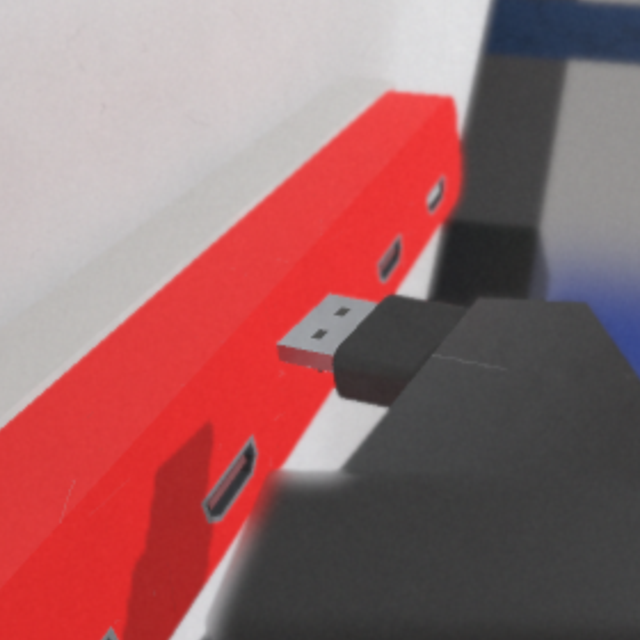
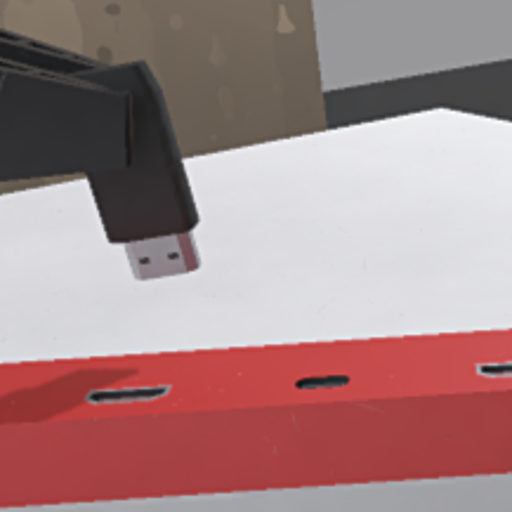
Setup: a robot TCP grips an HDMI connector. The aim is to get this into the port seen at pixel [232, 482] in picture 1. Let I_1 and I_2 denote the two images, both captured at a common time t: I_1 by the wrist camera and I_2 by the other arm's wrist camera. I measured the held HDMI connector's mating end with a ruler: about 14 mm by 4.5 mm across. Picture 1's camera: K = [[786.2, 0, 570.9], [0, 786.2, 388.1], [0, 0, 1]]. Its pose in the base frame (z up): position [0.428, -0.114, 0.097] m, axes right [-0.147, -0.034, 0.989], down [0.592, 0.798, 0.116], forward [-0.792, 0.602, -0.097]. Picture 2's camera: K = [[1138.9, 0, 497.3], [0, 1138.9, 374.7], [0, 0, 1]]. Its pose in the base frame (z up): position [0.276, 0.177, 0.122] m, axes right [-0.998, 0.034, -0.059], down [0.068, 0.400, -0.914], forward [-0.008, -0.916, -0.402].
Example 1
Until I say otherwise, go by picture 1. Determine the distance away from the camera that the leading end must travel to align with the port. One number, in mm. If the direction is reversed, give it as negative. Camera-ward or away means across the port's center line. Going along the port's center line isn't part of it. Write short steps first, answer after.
Picture 1: leading end at (305, 331), port at (232, 482)
Picture 2: leading end at (167, 274), port at (126, 395)
Let g be the gap along the axis, d the offset away from picture 1's camera, and s the offset downward in picture 1
s ≈ -23.4 mm
In picture 1 it looks 5.2 mm out along the axis: 0.89 g + 0.46 d + 0.05 s = 5.2
In picture 2 it looks 23.4 mm out along the axis: 0.93 g - 0.33 d - 0.19 s = 23.4
Solving: g = 15.0 mm, d = -15.2 mm
Answer: 15.2

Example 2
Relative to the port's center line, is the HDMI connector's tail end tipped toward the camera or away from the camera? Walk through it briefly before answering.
If it were straight, the HDMI connector would be seen about 65° from end-on
It's seen about 61° from end-on
Its tail end leans 65 - 61 = 4° toward the camera, so its leading end points away from the camera
Answer: Toward

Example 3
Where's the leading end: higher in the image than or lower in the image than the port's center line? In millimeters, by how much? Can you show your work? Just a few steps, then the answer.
Leading end at (305, 331), port at (232, 482)
Gap along the axis ≈ 15.1 mm
Pushed straight in, it lands at (202, 319)
Its miss has a component of 157.4 px up in the image
Scale that way ≈ 6.72 px/mm
Offset = 157.4 / 6.72 = 23.4 mm
Answer: Higher, 23.4 mm

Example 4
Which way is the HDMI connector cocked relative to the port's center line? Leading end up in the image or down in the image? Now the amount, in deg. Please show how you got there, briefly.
Leading end at (305, 331)
10 mm back along its center line: (371, 344)
If it were straight, that would be at (374, 339)
The difference has a component of 6.2 px down in the image
At about 7.25 px/mm, that's 6.2 / 7.25 = 0.9 mm
Its tail end leans asin(0.9 / 10) = 5° that way, so its leading end points up in the image
Answer: Up, 5°
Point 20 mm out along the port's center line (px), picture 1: (354, 498)
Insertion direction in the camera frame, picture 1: [-0.99, -0.12, 0.10]
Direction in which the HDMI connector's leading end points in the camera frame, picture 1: [-0.97, -0.19, 0.17]
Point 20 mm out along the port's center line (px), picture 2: (106, 297)
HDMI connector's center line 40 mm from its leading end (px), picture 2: (108, 83)
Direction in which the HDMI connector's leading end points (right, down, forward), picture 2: [0.17, 0.89, 0.42]
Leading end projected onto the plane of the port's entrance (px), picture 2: (179, 340)
